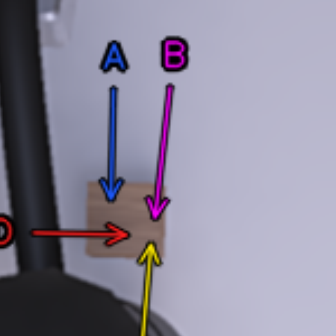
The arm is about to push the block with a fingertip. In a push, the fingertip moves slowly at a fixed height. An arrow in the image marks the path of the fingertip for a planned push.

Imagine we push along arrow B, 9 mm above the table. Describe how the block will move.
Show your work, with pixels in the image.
The push goes from (170, 86) to (155, 217).
In the image, it goes mostly down.
The center of mass is at (126, 220).
The push's line passes right of the center of mass.
Pushing down, right of the center of mass, turns it clockwise.
Answer: It slides, and turns clockwise by about 35° (seen from above).
